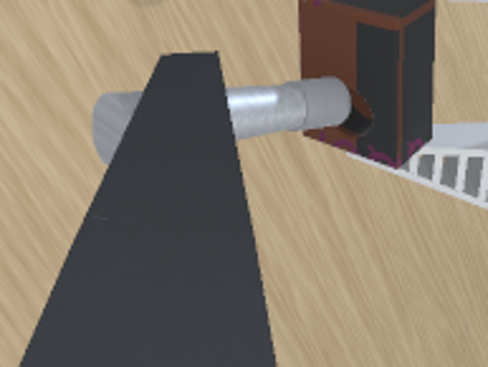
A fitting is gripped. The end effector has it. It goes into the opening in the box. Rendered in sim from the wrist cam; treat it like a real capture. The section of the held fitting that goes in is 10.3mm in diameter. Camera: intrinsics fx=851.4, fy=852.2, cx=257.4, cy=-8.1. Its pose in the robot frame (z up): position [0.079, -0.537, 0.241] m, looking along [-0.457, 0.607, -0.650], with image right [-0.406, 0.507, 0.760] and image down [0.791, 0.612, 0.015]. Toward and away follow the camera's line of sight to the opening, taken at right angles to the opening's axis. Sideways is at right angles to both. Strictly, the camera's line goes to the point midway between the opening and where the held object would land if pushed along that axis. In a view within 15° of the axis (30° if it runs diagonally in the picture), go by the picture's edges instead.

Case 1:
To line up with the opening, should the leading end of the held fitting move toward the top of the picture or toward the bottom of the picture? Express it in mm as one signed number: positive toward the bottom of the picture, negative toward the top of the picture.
+4
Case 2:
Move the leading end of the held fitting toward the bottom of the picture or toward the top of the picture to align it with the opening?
Down
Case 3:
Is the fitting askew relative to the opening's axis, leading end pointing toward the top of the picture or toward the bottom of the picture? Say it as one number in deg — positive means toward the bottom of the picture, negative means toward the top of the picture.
+20
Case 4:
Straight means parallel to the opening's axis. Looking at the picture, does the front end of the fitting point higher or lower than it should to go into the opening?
lower
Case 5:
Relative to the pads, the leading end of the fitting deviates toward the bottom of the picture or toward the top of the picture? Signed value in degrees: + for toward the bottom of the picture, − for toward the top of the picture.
+15
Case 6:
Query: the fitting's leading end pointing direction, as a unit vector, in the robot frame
[-0.61, 0.77, 0.17]
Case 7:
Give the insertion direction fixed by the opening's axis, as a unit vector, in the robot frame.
[-0.83, 0.56, 0.01]
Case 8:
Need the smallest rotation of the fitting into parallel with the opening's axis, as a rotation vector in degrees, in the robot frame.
[-5, -8, 17]
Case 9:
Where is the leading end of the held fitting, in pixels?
(334,100)
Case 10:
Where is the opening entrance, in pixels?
(347,113)
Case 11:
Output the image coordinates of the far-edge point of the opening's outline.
(332,124)
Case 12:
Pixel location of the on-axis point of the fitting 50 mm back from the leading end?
(131,127)
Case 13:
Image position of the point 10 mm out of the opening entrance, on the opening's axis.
(321,133)
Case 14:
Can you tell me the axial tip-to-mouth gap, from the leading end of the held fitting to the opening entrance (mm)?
2 mm
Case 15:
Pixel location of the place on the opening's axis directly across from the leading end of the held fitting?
(341,117)
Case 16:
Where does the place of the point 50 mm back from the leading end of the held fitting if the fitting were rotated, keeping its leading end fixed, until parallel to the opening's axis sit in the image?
(170,217)
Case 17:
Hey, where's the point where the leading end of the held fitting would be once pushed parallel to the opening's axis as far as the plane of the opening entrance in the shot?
(340,96)
